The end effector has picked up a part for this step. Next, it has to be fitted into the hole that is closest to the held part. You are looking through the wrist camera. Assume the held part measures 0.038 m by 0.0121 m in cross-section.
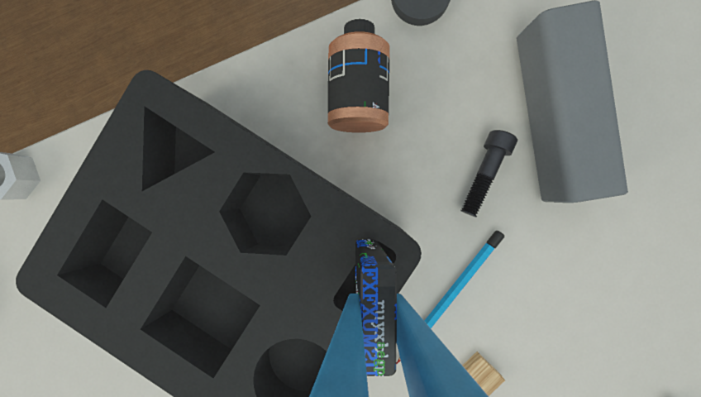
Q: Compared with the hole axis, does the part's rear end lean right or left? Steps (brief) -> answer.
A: Tip at x=366, y=274
50 mm back along its center line: x=375, y=307
If it were straight, that would be at x=368, y=308
The difference has a component of 6.3 px right
At about 2.64 px/mm, that's 6.3 / 2.64 = 2.4 mm
Its rear end leans asin(2.4 / 50) = 3° that way, so its tip points left
Final answer: Right

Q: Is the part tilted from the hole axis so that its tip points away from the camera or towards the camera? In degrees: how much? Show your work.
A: If it were straight, the part would be seen about 15° from end-on
It's seen about 14° from end-on
Its rear end leans 15 - 14 = 1° towards the camera, so its tip points away from the camera
Final answer: Away, 1 degree

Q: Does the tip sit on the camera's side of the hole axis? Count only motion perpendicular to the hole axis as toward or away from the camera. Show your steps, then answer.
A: Tip at x=366, y=274, hole at x=364, y=278
Gap along the axis ≈ 0.7 mm
Pushed straight in, it lands at x=366, y=274
Its miss has a component of 4.7 px towards the camera
Scale that way ≈ 1.83 px/mm
Offset = 4.7 / 1.83 = 2.6 mm
Final answer: Yes

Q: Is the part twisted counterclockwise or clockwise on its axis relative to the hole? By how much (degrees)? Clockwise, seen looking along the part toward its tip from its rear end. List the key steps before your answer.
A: Across its tip, its midline runs from x=356, y=274 to x=376, y=274
Matched to the hole, that would run from x=358, y=269 to x=374, y=279
So it's rolled about 33° counterclockwise
Final answer: Counterclockwise, 33 degrees

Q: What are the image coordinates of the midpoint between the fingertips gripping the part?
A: x=374, y=306

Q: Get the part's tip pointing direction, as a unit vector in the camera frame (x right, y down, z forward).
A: [0.00, -0.01, 1.00]

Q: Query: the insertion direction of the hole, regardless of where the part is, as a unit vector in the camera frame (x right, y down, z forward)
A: [0.05, -0.03, 1.00]
